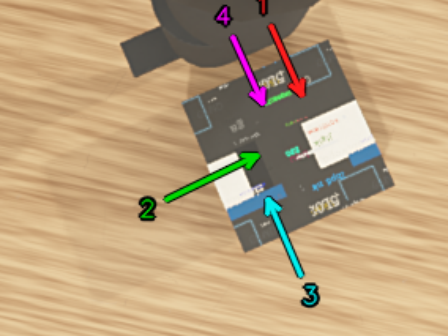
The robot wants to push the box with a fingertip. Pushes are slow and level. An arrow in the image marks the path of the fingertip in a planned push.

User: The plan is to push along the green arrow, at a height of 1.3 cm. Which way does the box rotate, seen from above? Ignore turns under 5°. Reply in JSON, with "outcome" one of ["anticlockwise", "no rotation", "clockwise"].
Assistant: {"outcome": "no rotation"}
